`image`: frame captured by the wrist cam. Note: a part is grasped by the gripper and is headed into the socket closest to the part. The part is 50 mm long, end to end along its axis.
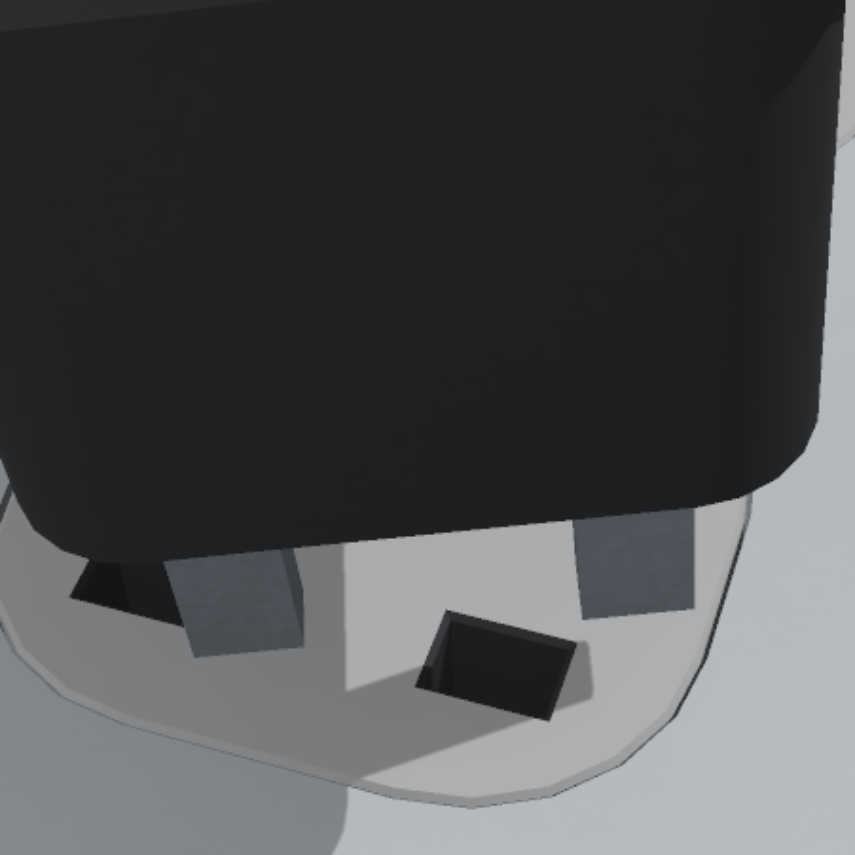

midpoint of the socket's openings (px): (372, 500)
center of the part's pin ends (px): (433, 484)
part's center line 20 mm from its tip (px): (396, 239)
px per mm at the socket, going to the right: 16.2
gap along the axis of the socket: 3.7 mm
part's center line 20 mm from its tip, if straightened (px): (420, 239)
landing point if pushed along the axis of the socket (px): (435, 523)
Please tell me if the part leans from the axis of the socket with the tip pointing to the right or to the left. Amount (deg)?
right, 4°
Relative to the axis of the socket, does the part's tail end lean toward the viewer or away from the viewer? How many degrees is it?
away, 1°
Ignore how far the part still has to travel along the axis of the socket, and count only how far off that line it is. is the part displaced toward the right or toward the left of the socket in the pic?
toward the right
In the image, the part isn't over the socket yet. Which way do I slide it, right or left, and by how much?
Left, 3.8 mm
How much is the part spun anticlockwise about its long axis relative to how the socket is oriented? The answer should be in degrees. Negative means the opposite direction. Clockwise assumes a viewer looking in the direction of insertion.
21
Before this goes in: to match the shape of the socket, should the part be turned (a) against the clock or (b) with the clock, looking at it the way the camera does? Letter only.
b
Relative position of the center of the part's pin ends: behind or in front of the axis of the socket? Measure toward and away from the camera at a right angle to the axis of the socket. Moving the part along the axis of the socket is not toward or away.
in front
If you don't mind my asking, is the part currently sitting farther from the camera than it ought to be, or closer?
closer
